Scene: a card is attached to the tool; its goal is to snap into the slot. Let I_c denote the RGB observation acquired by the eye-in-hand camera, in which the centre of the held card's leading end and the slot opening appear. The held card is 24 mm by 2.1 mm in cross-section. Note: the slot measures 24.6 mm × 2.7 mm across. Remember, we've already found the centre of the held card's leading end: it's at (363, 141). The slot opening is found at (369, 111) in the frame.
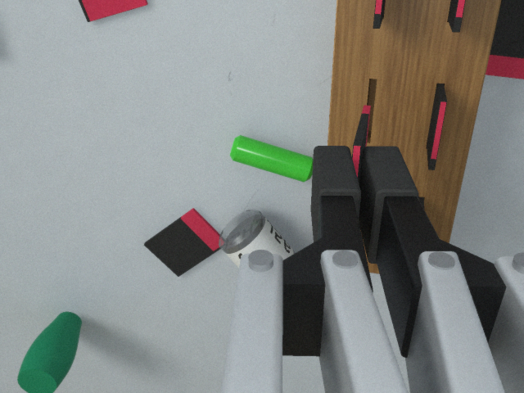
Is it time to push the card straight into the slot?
Yes. It's lined up and straight, so push it straight in.
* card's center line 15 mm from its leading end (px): (359, 160)
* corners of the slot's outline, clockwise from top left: (369, 78), (377, 79), (370, 143), (362, 142)
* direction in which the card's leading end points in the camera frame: [0.25, -0.47, 0.85]
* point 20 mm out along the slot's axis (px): (365, 131)
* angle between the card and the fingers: 13.3°
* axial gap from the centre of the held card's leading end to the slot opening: 29 mm
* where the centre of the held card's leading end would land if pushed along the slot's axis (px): (369, 111)
